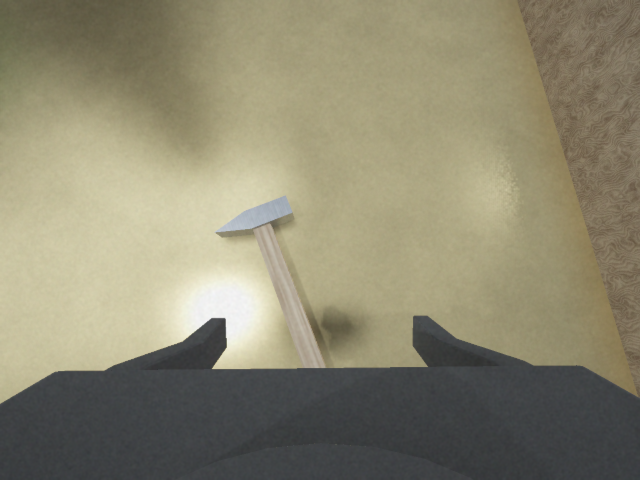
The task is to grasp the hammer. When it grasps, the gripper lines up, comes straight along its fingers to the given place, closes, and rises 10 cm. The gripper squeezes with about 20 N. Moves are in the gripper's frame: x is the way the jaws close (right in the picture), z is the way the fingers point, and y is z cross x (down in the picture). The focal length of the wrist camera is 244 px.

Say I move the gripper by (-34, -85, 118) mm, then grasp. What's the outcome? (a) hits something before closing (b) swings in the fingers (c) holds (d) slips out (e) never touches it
e
